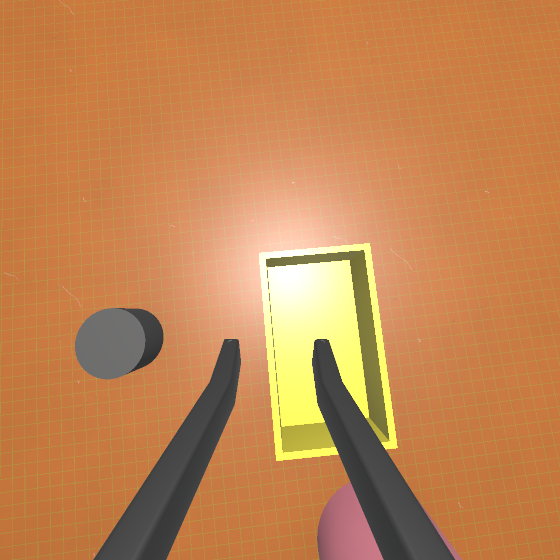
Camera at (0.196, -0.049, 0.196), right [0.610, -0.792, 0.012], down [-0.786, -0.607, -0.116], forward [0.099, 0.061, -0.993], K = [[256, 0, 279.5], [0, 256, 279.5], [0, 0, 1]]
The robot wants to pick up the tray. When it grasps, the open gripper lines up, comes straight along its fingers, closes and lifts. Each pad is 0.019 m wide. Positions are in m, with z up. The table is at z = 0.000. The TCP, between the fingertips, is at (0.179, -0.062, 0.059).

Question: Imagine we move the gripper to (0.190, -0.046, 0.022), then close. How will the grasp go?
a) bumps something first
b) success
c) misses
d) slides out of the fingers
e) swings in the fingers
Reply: b

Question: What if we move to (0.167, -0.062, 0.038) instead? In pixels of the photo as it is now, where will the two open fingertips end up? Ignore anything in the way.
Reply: (233, 361) and (296, 362)

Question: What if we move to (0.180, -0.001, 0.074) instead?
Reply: (137, 274) and (216, 275)
